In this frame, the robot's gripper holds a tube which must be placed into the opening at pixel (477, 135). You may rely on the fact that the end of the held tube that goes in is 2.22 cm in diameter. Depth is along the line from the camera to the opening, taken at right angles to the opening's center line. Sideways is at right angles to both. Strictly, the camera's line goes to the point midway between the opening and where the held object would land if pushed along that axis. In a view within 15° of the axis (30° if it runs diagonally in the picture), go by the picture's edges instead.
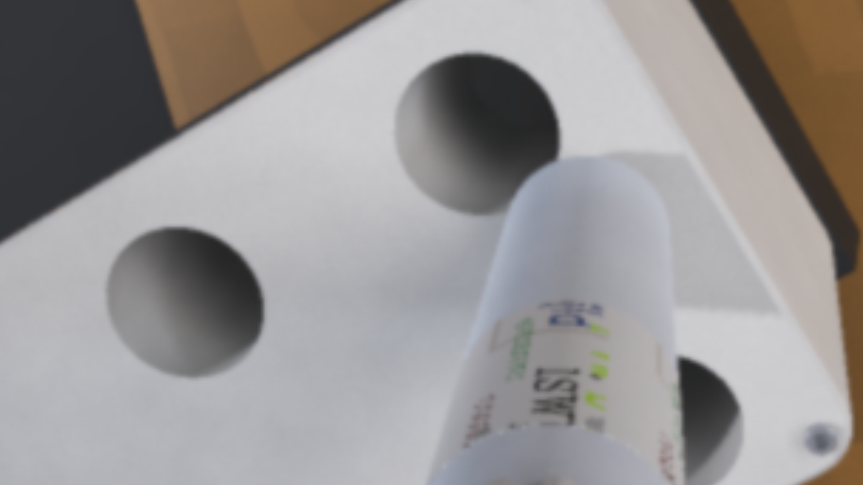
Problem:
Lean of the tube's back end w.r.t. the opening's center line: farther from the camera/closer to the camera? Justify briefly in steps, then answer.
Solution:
Tip at [588, 232]
50 mm back along its center line: [570, 382]
If it were straight, that would be at [527, 382]
The difference has a component of 20.4 px closer to the camera
At about 8.96 px/mm, that's 20.4 / 8.96 = 2.3 mm
Its back end leans asin(2.3 / 50) = 3° that way, so its tip points farther from the camera
Answer: Closer

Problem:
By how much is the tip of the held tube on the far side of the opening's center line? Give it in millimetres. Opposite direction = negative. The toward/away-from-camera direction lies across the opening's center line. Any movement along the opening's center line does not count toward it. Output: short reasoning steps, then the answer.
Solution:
Tip at [588, 232], opening at [477, 135]
Gap along the axis ≈ 2.5 mm
Pushed straight in, it lands at [590, 226]
Its miss has a component of 23.0 px farther from the camera
Scale that way ≈ 6.93 px/mm
Offset = 23.0 / 6.93 = 3.3 mm
Answer: 3.3

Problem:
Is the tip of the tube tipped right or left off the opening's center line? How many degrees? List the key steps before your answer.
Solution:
Tip at [588, 232]
50 mm back along its center line: [570, 382]
If it were straight, that would be at [527, 382]
The difference has a component of 36.5 px right
At about 9.68 px/mm, that's 36.5 / 9.68 = 3.8 mm
Its back end leans asin(3.8 / 50) = 4° that way, so its tip points left
Answer: 4° left

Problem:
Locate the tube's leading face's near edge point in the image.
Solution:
[624, 170]

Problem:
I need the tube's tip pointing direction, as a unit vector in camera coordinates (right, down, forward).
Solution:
[-0.03, -0.25, 0.97]
